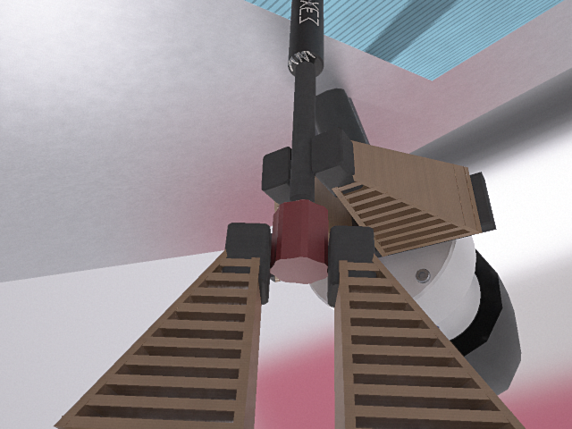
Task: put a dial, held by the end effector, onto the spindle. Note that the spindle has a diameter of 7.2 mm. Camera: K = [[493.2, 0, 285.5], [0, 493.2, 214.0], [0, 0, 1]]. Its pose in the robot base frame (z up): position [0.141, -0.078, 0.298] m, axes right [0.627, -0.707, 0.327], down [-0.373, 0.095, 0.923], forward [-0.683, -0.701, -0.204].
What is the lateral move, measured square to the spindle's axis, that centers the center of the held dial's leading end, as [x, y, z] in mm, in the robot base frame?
[-5.6, -3.9, 2.5]

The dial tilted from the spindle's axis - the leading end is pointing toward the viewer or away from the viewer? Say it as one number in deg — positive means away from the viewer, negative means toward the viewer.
0

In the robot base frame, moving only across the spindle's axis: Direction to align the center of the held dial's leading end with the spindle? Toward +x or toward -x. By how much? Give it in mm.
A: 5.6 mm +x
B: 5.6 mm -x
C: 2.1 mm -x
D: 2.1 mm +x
B

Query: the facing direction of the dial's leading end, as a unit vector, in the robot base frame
[-0.03, -0.50, -0.87]

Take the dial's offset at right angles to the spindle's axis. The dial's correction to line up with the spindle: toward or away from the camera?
Away
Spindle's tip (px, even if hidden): [301, 205]
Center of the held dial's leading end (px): [301, 214]
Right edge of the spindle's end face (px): [309, 205]
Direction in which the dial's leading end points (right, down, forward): [0.05, -0.83, 0.55]
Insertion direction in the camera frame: [0.04, -0.84, 0.55]
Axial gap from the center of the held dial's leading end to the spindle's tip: 8.0 mm
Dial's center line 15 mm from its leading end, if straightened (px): [300, 265]
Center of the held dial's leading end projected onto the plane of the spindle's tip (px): [302, 190]
